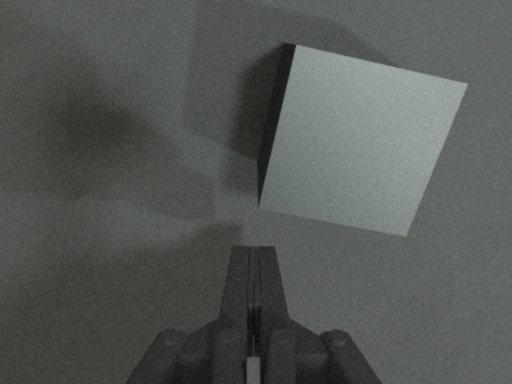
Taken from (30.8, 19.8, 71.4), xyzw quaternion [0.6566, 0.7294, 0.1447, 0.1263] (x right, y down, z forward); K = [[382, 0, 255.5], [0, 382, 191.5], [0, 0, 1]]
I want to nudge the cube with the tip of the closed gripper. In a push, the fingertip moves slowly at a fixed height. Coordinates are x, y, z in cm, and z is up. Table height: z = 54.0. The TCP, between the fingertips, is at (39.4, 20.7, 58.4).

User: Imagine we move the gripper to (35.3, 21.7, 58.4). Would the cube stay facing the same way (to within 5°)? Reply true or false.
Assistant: false

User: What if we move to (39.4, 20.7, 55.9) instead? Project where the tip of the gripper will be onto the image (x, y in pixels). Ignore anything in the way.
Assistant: (253, 238)

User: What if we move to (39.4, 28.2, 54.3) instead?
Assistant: (400, 236)

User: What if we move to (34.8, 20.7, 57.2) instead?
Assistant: (265, 150)

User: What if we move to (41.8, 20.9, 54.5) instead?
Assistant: (252, 265)

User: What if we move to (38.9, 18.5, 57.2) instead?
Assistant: (203, 237)

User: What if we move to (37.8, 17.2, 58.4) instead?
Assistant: (167, 224)
